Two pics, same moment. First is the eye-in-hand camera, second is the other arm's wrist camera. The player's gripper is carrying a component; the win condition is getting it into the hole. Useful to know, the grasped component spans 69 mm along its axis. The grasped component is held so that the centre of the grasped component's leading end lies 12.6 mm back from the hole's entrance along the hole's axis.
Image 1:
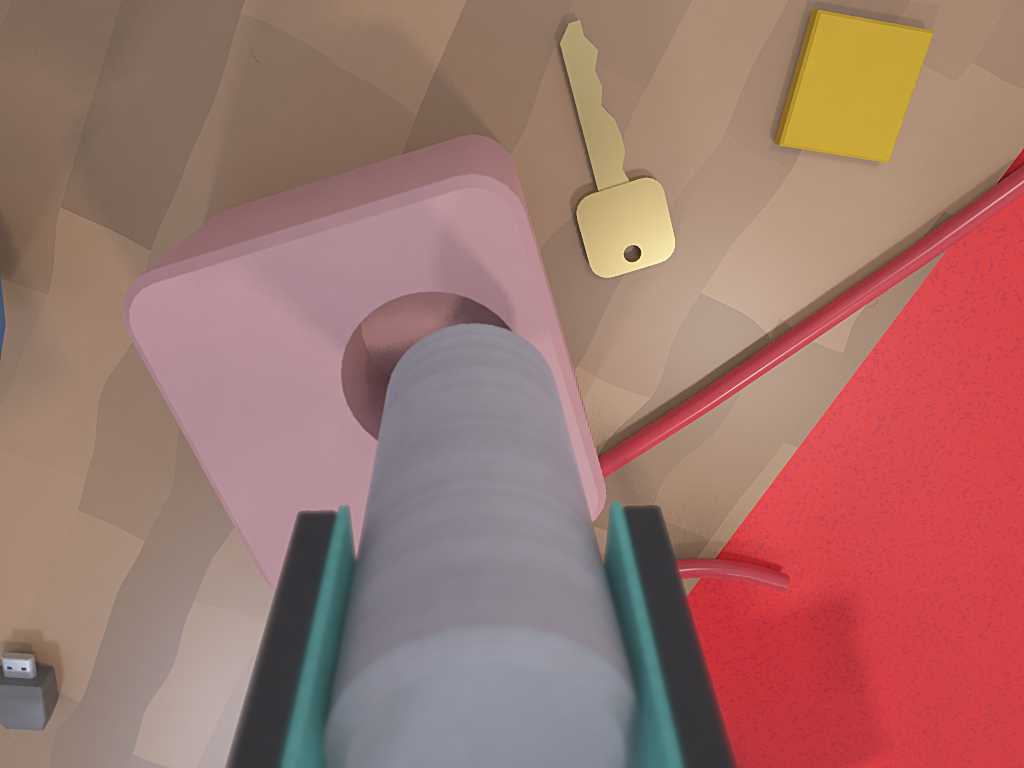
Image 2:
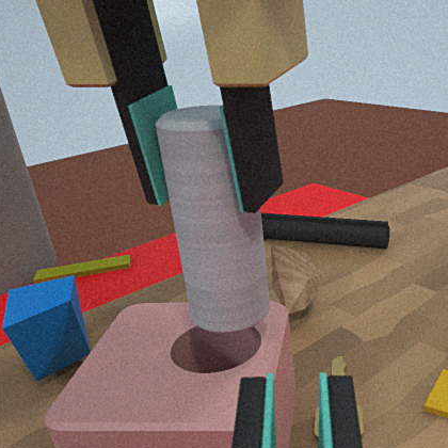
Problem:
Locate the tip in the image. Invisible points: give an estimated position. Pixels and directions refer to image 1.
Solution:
(472, 397)
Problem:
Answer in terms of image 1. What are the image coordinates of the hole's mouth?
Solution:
(434, 379)
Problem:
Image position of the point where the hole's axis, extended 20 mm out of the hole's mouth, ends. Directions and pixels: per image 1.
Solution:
(428, 434)
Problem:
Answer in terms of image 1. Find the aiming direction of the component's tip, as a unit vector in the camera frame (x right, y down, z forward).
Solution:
[-0.07, -0.42, 0.90]
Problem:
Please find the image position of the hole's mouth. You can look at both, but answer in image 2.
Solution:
(216, 344)
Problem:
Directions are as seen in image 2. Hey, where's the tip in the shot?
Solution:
(231, 314)
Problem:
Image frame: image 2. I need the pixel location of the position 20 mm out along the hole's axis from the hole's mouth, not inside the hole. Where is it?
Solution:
(207, 297)
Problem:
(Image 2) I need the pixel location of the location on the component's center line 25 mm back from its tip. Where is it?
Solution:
(222, 251)
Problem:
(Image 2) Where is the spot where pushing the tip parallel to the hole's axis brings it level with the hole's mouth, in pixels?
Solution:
(236, 343)
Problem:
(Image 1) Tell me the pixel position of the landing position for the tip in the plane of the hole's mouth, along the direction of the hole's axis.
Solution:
(473, 365)
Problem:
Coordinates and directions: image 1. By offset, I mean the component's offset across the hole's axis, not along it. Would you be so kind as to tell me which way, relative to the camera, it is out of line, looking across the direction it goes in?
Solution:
Toward the camera
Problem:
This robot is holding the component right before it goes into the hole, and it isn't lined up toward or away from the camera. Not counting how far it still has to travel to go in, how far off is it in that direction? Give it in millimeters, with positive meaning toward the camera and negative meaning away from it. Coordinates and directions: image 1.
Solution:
+3 mm
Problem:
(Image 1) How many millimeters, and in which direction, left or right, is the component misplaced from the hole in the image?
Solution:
7 mm, right
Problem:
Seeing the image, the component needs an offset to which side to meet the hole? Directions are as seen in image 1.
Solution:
The left
